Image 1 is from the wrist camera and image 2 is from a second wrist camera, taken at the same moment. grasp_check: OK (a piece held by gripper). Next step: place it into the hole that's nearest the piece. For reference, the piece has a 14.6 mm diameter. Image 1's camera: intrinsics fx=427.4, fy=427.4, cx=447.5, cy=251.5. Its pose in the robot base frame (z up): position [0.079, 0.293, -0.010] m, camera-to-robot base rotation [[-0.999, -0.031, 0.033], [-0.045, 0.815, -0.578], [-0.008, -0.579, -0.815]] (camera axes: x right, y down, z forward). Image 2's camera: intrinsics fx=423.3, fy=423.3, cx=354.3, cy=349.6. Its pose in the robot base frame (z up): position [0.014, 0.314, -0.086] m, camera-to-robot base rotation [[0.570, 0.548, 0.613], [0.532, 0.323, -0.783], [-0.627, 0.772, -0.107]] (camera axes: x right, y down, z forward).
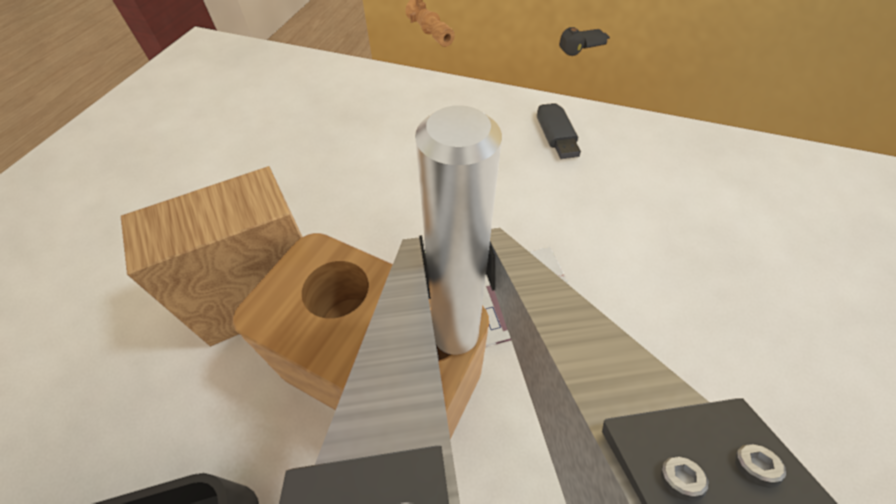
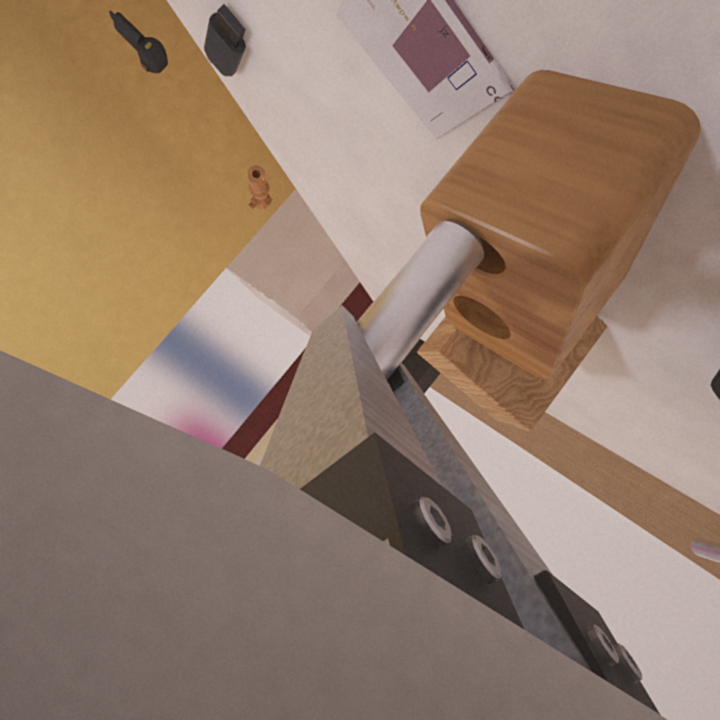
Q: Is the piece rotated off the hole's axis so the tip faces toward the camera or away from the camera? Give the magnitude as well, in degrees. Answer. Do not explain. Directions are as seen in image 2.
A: 0°

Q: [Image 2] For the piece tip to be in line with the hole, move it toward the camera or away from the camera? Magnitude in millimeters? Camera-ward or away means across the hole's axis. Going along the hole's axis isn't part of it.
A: Away, 4.3 mm

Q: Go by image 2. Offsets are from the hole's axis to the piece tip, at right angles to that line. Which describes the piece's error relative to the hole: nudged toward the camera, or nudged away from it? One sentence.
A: It's nudged toward the camera.
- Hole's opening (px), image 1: (433, 335)
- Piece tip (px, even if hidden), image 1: (455, 335)
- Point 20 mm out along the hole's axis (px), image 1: (431, 306)
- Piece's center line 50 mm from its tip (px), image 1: (456, 241)
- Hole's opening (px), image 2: (476, 255)
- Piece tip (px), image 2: (464, 236)
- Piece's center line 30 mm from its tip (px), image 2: (391, 326)
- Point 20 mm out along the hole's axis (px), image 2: (430, 312)
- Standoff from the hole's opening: 0.2 mm
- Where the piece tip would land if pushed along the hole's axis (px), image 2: (464, 236)
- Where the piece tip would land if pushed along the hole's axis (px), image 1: (455, 335)
